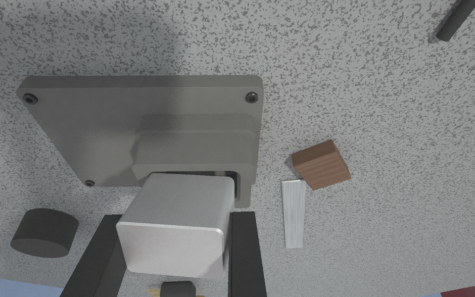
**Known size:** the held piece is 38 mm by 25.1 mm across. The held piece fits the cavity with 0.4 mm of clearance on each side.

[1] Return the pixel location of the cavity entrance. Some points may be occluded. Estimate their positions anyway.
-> (196, 188)
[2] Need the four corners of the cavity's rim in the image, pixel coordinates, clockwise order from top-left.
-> (149, 173), (237, 172), (237, 201), (161, 202)
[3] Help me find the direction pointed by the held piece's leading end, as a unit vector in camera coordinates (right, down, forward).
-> [0.10, -0.46, 0.88]
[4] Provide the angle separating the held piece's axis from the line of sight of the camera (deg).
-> 40 deg
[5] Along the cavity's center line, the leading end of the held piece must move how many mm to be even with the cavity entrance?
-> 6.5 mm
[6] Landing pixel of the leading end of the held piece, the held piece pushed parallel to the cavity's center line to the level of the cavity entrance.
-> (194, 185)
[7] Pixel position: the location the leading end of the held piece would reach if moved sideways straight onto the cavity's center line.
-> (195, 200)
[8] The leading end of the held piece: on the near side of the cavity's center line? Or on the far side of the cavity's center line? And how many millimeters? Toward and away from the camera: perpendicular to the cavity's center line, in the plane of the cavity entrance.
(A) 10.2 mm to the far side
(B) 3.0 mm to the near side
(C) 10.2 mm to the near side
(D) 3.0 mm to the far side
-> B
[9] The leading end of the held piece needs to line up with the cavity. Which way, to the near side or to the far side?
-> Far side
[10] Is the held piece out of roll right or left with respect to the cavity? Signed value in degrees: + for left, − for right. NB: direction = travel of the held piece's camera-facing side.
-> +2
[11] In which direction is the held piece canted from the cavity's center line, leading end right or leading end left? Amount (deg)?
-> Right, 10 deg
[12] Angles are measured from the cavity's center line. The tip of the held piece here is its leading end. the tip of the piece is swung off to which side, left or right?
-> right
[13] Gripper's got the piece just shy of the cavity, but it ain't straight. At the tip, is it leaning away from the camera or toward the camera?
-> Away
